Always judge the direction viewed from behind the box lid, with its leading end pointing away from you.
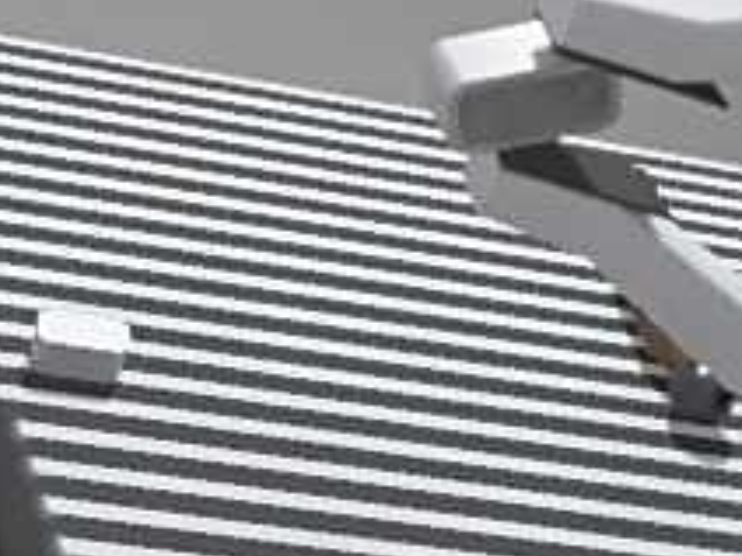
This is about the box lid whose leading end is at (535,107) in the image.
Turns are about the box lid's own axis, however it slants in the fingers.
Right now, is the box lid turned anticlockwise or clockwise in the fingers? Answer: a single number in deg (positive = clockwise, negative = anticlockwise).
+27

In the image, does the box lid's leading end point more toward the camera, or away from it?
Toward
